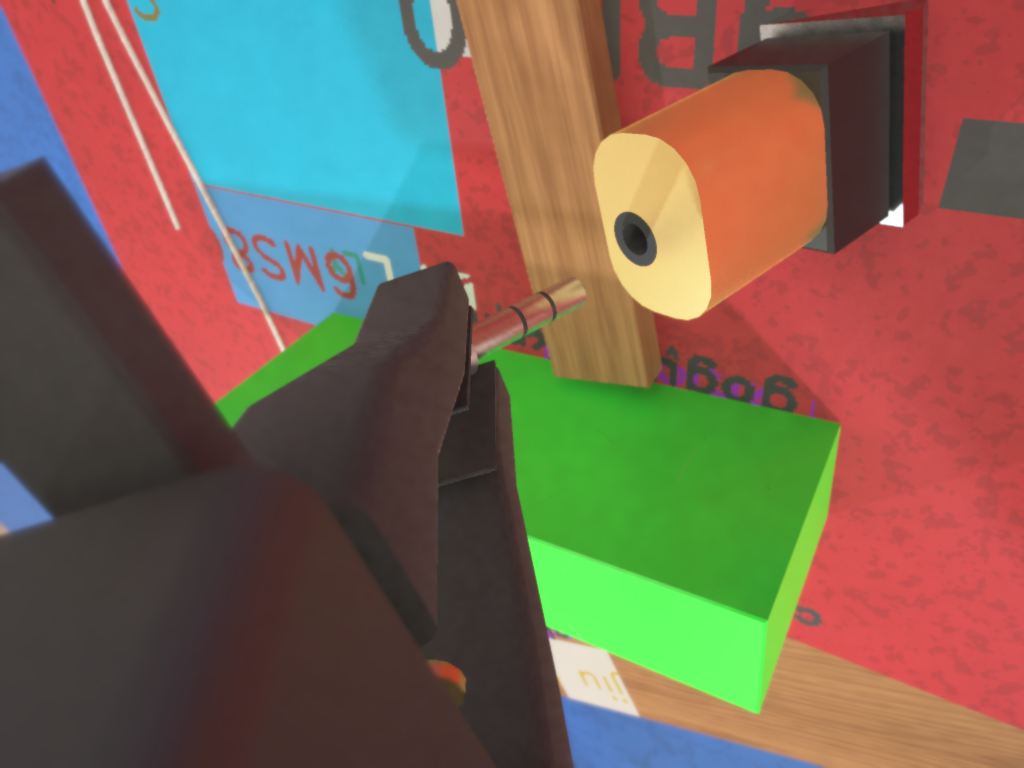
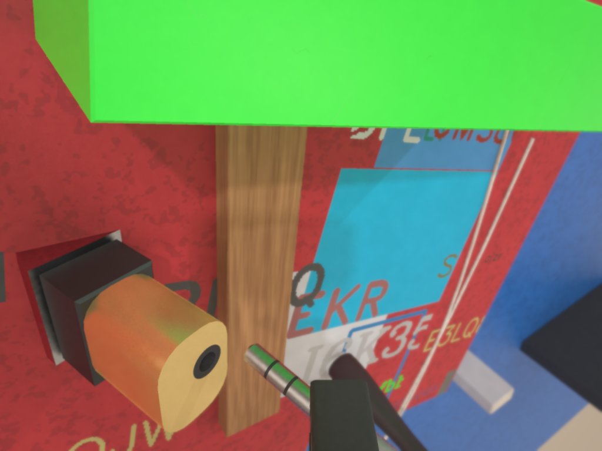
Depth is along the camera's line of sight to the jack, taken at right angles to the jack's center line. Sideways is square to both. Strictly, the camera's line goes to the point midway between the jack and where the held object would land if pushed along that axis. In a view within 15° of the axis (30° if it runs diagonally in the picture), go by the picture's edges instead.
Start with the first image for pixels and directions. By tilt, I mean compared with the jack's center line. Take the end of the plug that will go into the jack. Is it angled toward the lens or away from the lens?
Away from the lens
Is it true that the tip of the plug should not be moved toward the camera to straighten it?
No
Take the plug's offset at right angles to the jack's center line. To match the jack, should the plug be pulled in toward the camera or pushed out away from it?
Pulled in
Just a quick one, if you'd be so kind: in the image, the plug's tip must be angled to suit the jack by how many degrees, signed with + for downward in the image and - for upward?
-3°
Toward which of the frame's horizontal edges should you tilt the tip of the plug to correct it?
Toward the top edge
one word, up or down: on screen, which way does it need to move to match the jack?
up
